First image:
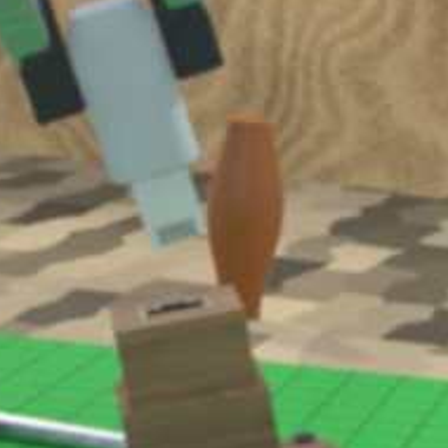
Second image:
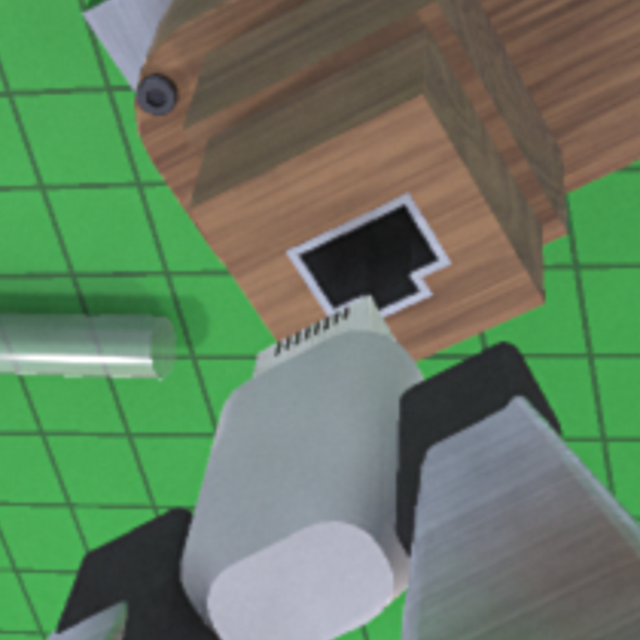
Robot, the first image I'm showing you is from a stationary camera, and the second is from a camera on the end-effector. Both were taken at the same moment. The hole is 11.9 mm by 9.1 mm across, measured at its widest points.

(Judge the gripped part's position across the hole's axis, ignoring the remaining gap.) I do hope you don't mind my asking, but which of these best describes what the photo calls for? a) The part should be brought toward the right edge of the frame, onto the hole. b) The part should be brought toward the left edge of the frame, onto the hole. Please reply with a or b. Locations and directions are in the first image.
b

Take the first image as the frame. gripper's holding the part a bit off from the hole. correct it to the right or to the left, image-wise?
to the left

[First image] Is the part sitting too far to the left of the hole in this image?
No

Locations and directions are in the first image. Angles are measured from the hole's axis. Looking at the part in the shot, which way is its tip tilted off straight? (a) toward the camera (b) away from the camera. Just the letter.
b

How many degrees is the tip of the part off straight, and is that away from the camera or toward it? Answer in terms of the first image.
10.2°, away from the camera

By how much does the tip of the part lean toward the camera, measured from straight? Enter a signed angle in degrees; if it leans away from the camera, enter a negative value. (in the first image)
-10.2°

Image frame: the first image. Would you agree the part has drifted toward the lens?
No

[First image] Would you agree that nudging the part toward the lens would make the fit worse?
No

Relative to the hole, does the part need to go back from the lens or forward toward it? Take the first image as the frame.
Forward toward the lens, 0.9 mm.

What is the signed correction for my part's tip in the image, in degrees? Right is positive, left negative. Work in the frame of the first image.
-7.1°
